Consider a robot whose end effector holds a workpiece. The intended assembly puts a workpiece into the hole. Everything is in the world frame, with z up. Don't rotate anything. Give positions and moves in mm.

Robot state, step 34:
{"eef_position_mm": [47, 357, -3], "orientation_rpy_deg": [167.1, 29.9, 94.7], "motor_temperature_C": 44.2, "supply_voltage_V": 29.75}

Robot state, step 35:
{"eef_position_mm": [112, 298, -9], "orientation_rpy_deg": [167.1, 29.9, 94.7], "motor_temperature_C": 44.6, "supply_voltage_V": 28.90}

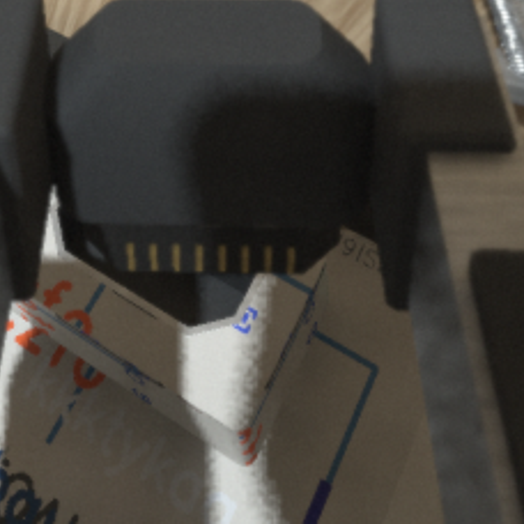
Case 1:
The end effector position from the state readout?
[112, 298, -9]
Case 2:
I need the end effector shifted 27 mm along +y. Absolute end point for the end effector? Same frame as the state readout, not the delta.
[112, 325, -9]
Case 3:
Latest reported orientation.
[167.1, 29.9, 94.7]
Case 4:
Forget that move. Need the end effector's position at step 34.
[47, 357, -3]
